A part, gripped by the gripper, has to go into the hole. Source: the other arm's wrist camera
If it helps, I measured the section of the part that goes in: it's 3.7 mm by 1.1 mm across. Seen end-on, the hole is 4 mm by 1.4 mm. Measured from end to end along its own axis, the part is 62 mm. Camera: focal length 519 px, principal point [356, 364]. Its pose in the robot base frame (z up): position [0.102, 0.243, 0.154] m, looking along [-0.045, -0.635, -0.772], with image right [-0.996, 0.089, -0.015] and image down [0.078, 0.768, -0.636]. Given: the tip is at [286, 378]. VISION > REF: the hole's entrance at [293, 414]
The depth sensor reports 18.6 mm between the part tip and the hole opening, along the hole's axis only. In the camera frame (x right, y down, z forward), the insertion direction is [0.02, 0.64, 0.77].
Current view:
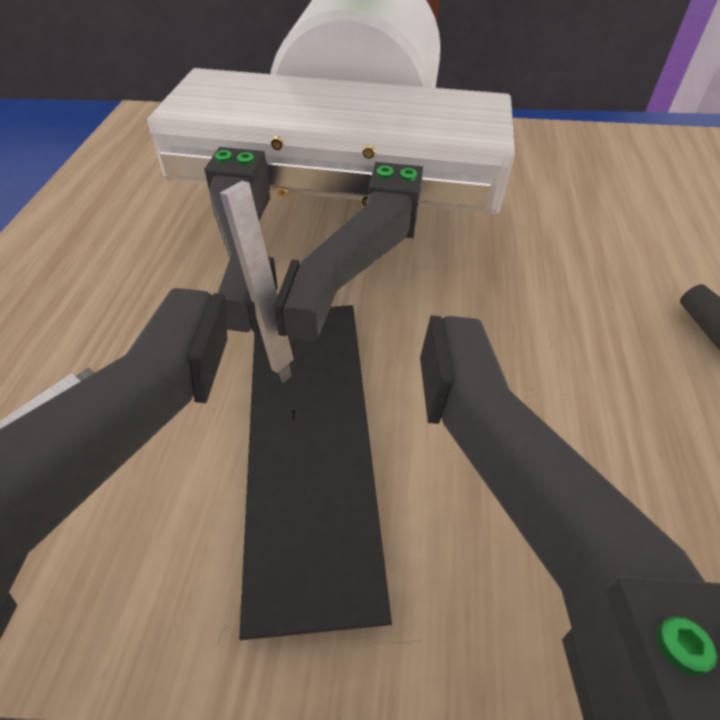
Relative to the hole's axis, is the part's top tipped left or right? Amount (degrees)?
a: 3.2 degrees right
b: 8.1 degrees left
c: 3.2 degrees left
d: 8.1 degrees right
c
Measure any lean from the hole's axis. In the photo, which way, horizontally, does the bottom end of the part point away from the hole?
Right
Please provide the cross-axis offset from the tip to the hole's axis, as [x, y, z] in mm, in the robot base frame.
[0.0, 1.3, 0.0]
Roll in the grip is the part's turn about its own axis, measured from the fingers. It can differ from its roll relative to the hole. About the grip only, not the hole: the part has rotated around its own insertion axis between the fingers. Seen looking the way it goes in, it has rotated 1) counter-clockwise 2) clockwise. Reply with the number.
2
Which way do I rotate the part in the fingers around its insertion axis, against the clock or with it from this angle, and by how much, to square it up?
Against the clock, 28.1°
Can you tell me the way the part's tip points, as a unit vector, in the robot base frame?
[-0.08, 0.15, -0.99]
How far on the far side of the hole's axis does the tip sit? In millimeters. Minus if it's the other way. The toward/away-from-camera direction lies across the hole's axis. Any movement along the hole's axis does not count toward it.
+1.3
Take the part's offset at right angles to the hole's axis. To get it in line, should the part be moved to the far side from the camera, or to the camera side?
To the camera side, 1.3 mm.
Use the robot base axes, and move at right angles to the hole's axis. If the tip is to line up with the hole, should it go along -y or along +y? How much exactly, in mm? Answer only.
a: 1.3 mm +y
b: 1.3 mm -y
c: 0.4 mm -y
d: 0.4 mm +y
a
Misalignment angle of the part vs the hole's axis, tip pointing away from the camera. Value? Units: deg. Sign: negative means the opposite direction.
-9.4
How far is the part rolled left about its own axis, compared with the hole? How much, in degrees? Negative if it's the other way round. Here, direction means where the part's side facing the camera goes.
+41.6
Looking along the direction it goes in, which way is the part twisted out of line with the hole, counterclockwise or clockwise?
It's twisted 41.6° clockwise out of line.
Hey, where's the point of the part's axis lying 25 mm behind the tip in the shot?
[269, 315]
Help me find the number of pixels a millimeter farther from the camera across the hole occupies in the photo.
2.4
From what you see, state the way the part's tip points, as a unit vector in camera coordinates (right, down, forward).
[0.11, 0.74, 0.67]
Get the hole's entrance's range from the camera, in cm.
18.0 cm
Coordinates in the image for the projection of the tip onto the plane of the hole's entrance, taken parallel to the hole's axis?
[293, 411]
